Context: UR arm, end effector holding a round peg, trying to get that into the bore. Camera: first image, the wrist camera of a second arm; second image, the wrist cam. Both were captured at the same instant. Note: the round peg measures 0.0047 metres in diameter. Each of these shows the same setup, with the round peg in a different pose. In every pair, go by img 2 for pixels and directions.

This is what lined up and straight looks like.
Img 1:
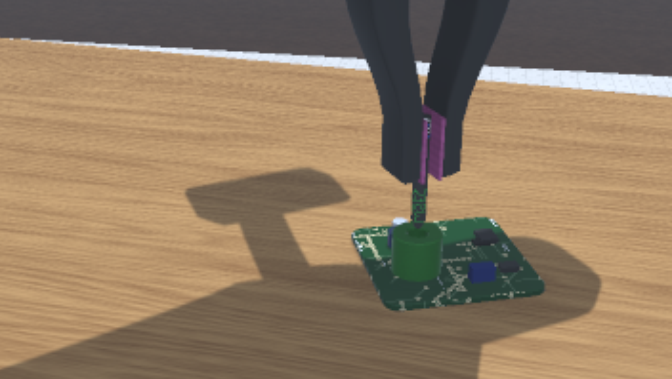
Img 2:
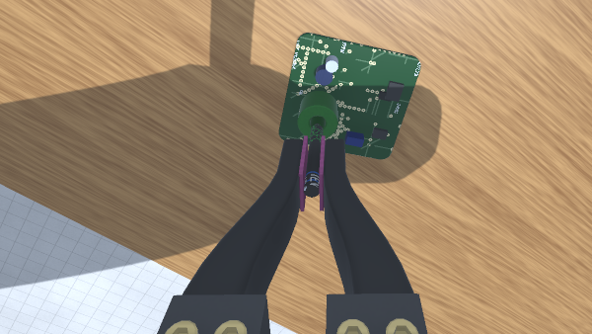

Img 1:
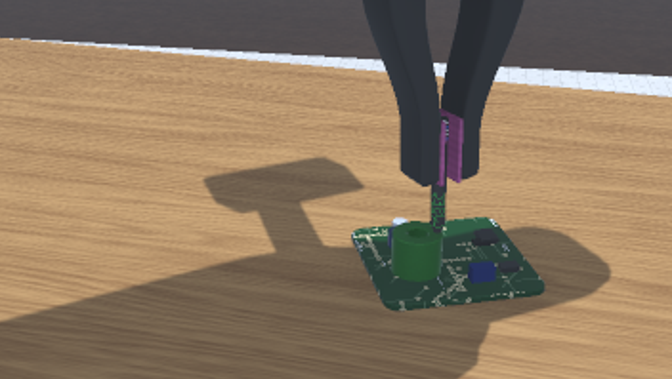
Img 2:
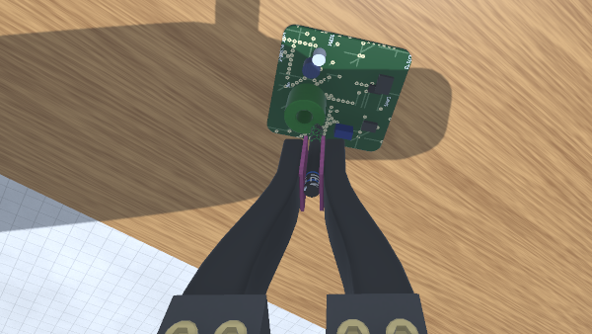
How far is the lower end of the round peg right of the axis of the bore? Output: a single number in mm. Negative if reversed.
5.4
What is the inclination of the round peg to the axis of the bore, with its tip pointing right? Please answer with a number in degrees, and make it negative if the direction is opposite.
-0.3
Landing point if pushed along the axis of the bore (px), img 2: [317, 125]
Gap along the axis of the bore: 0.6 mm

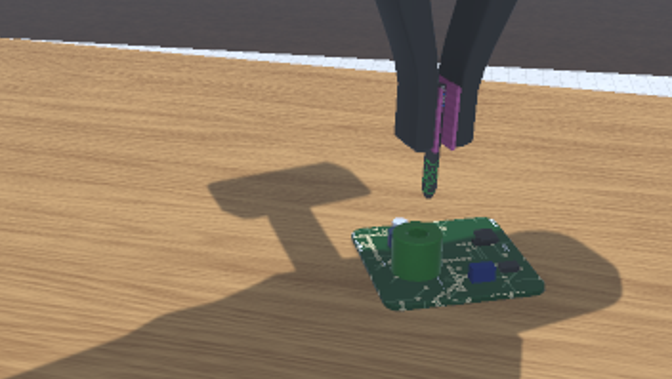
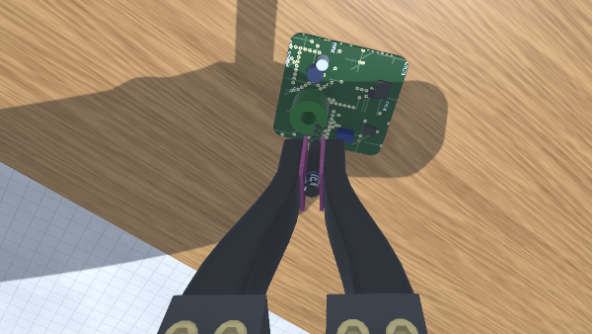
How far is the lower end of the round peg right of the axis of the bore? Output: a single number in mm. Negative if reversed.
4.1
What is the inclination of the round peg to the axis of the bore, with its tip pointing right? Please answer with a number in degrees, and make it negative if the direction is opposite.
-2.1
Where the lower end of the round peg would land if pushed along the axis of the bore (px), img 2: [319, 113]
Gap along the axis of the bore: 9.9 mm

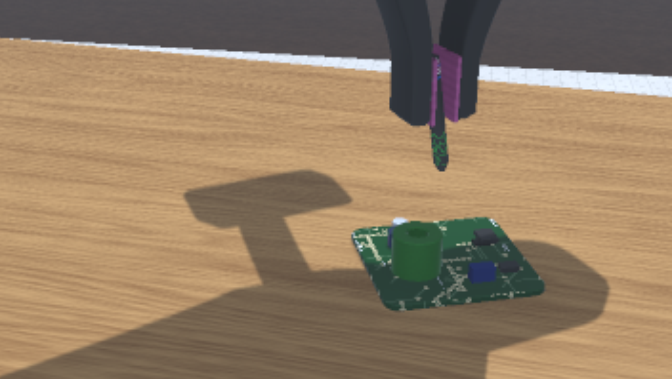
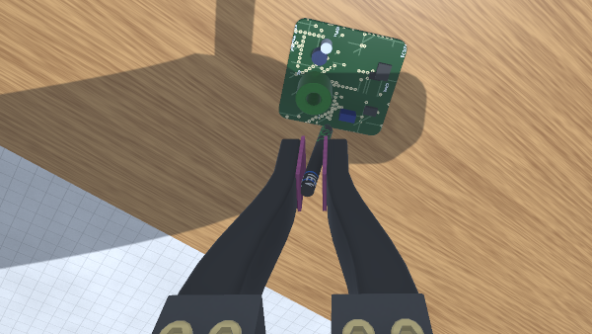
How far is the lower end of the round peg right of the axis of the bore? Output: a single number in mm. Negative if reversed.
6.8
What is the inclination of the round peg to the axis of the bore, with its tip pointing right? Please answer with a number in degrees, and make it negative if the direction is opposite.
9.0
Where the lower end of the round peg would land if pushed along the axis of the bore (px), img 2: [329, 101]
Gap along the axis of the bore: 20.3 mm
